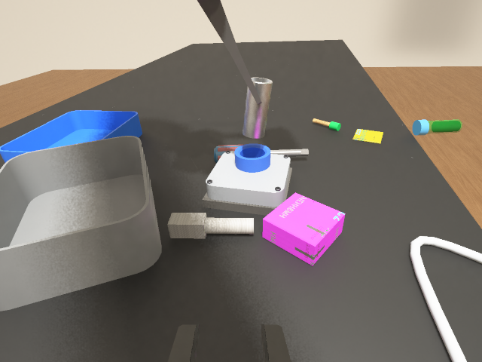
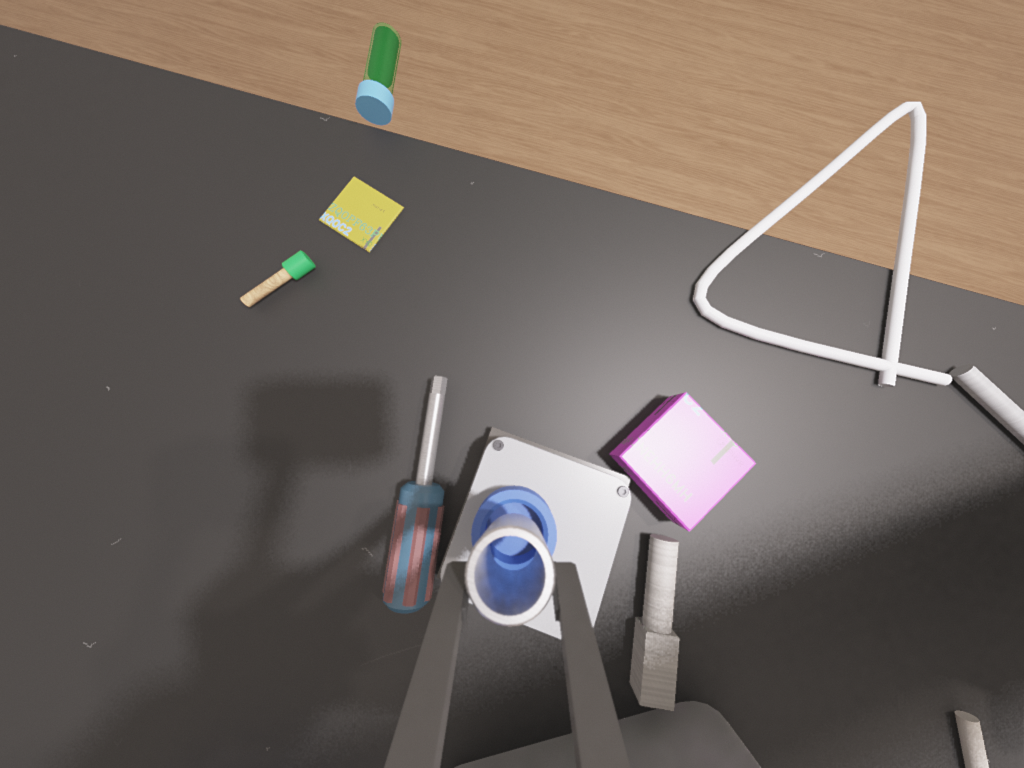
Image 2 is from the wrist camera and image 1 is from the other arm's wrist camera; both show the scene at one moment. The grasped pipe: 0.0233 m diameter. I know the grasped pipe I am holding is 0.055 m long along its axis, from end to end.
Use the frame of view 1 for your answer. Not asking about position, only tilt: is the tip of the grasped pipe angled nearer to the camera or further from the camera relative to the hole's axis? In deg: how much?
1 deg nearer

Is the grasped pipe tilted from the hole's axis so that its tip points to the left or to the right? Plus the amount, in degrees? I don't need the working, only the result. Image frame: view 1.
8 deg left

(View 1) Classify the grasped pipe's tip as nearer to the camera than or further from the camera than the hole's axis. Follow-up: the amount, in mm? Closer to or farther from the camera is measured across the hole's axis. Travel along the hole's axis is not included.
0.3 mm further
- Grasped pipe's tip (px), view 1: (253, 134)
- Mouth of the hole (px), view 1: (252, 151)
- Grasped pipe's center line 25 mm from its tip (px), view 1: (256, 110)
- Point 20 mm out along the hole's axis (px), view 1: (252, 134)
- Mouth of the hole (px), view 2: (514, 534)
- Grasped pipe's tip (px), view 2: (513, 544)
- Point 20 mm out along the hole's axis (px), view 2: (513, 547)
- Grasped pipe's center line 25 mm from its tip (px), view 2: (512, 554)
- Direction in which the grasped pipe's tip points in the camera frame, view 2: [0.01, 0.30, 0.95]
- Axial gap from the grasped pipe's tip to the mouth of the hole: 19.9 mm
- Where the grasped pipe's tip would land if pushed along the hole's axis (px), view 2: (513, 531)
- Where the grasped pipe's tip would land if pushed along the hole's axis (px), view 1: (253, 151)

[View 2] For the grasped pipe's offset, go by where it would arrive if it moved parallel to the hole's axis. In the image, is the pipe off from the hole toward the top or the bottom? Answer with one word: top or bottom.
top

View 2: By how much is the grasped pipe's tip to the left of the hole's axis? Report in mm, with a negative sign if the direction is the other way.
0.2
